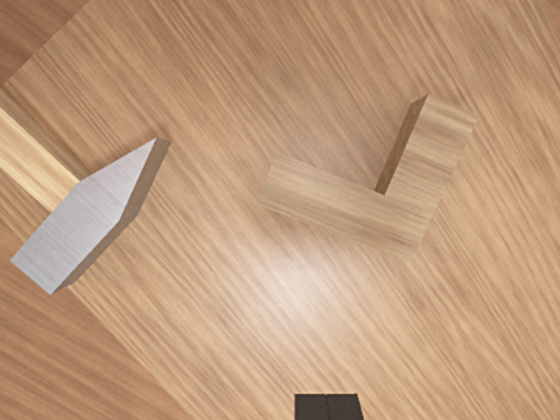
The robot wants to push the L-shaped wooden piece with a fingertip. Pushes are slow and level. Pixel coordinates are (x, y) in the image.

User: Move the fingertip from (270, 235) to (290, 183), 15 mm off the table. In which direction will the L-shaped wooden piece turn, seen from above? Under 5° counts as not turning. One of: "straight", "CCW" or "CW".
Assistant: CW
